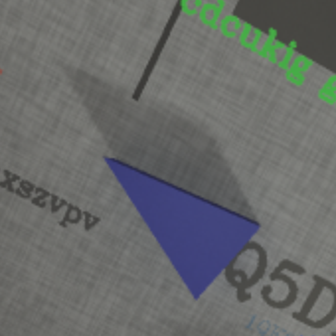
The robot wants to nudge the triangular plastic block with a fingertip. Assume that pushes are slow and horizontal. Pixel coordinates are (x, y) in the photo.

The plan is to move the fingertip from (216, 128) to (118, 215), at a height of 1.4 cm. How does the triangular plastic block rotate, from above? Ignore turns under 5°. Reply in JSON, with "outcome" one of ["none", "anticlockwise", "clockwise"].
{"outcome": "anticlockwise"}
